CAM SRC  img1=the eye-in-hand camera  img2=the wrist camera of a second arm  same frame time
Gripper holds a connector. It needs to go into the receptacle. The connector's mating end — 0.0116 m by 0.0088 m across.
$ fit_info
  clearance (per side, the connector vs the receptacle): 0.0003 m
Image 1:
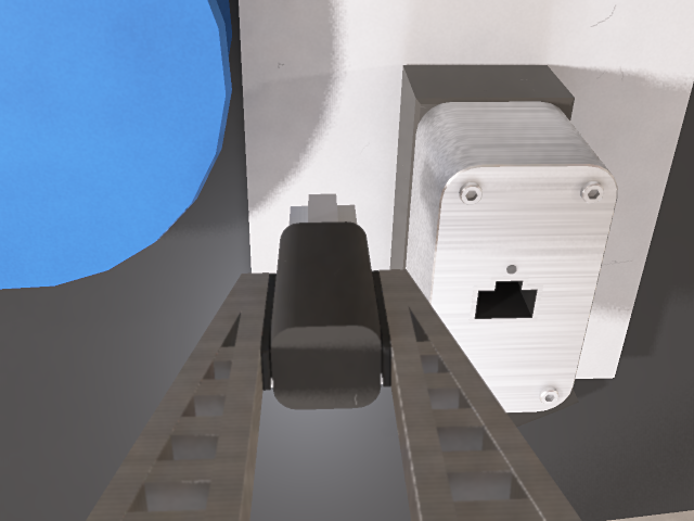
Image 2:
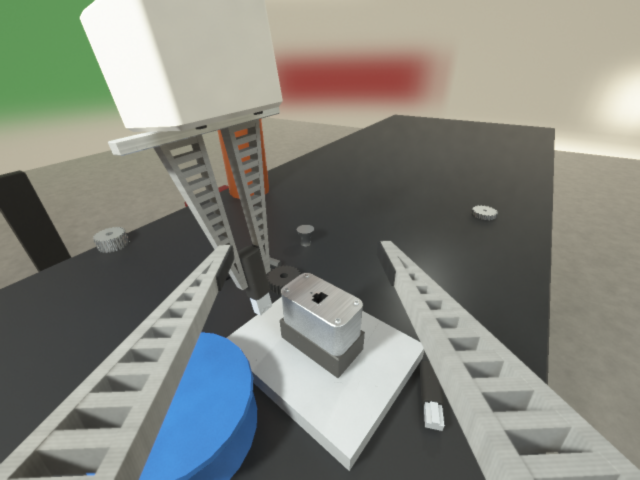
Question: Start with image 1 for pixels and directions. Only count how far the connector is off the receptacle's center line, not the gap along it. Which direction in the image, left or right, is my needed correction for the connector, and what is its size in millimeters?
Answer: Right, 29.7 mm
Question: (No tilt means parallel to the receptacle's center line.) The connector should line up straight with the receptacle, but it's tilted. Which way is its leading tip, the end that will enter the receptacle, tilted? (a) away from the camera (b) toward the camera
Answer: a
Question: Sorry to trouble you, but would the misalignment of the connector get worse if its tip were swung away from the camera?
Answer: Yes
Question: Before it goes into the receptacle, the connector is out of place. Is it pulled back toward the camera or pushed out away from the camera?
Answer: Pulled back
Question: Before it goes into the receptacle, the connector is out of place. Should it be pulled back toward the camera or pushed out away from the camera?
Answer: Pushed out
